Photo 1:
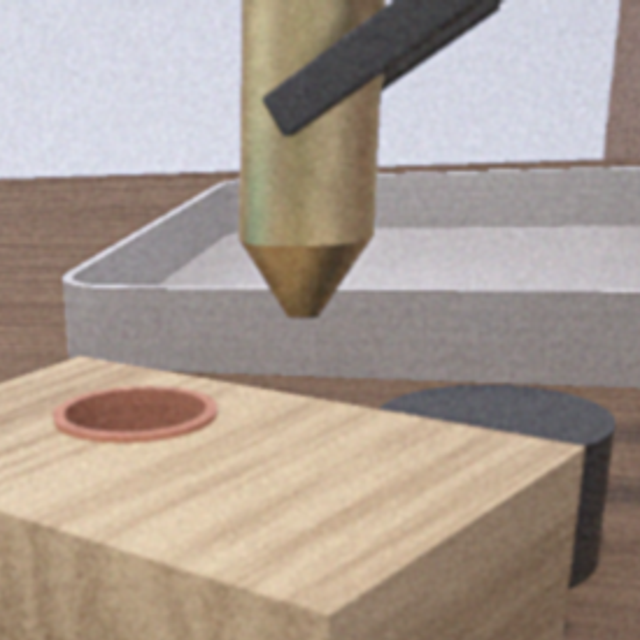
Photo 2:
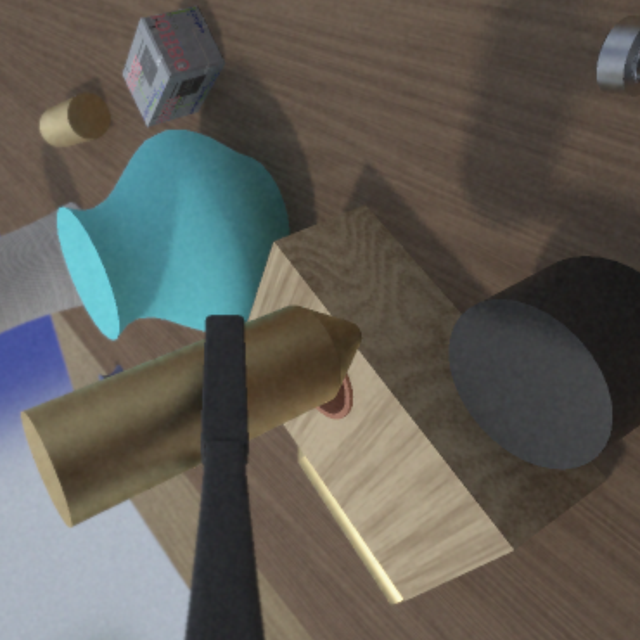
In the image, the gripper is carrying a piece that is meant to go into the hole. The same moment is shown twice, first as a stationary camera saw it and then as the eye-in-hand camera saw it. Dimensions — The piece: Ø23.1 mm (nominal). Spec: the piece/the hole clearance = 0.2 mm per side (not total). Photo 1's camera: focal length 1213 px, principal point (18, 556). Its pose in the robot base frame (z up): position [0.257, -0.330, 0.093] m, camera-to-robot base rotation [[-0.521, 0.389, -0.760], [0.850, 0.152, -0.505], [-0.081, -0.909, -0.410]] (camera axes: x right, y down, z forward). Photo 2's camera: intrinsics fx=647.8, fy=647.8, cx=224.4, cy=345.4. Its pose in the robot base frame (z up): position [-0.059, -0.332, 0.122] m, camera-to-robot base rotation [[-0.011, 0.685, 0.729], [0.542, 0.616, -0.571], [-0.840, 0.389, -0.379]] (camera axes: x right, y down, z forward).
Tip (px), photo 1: (303, 316)
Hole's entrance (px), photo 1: (134, 409)
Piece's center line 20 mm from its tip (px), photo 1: (306, 200)
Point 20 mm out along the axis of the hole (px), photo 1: (129, 289)
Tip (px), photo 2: (353, 333)
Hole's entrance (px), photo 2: (318, 377)
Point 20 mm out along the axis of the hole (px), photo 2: (262, 406)
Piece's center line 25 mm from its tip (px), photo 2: (265, 372)
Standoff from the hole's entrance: 8 mm
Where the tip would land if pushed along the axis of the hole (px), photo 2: (378, 320)
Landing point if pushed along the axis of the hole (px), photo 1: (302, 358)
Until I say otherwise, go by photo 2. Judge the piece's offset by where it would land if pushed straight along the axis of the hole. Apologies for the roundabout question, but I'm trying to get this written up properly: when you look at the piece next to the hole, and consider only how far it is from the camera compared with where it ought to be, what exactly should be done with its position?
Move it farther from the camera
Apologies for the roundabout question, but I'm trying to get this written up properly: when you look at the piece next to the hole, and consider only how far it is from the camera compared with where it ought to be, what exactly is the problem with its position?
It's too close to the camera
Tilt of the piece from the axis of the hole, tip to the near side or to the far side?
Far side
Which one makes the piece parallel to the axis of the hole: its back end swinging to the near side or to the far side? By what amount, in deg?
3° to the far side
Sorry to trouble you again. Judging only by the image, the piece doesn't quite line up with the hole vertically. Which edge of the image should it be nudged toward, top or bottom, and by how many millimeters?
Bottom, 6 mm
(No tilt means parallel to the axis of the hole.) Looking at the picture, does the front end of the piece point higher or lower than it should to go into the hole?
lower
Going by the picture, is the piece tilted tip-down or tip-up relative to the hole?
tip-down
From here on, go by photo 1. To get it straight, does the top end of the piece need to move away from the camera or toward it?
Toward
